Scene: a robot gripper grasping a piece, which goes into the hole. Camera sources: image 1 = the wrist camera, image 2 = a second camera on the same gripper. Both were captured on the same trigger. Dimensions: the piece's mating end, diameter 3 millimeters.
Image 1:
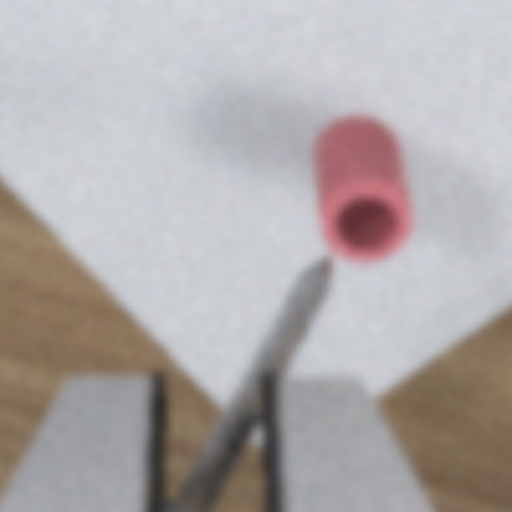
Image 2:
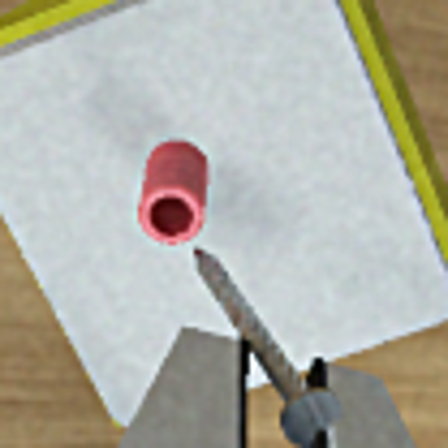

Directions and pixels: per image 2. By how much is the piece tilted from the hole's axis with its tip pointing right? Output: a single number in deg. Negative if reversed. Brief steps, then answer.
Tip at [196, 249]
30 mm back along its center line: [279, 371]
If it were straight, that would be at [183, 379]
The difference has a component of 95.6 px right
At about 9.33 px/mm, that's 95.6 / 9.33 = 10.2 mm
Its back end leans asin(10.2 / 30) = 20° that way, so its tip points left
So: -20

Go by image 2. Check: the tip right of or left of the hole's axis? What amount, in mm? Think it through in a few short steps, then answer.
Tip at [196, 249], hole at [170, 216]
Gap along the axis ≈ 6.5 mm
Pushed straight in, it lands at [198, 225]
Its miss has a component of 28.4 px right
Scale that way ≈ 7.84 px/mm
Offset = 28.4 / 7.84 = 3.6 mm
So: 3.6 mm right
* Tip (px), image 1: [329, 255]
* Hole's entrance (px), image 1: [366, 224]
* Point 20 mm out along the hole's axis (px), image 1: [382, 335]
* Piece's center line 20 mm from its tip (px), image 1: [258, 386]
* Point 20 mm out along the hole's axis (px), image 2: [160, 293]
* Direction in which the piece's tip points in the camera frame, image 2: [-0.34, -0.42, 0.84]
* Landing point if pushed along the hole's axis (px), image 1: [326, 221]
